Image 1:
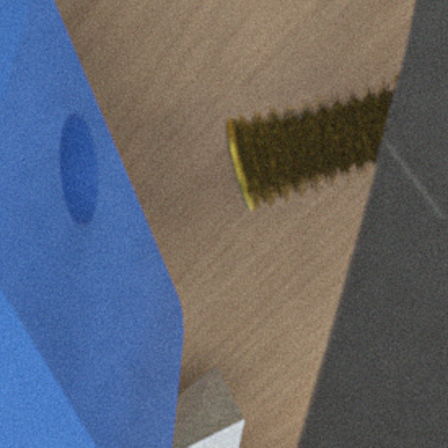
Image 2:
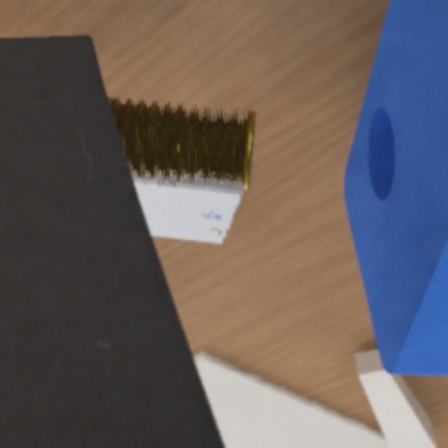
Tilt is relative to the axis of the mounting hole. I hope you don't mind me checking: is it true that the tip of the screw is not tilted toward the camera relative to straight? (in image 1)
No

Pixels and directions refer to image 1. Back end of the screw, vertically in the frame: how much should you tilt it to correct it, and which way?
8.8°, down

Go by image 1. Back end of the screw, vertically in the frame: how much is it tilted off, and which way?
8.8°, up

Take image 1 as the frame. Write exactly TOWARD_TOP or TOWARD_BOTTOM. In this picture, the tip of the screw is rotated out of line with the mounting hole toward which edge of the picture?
TOWARD_BOTTOM

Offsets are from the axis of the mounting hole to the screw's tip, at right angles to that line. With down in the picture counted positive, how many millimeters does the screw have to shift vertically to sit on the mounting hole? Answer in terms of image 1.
-2 mm
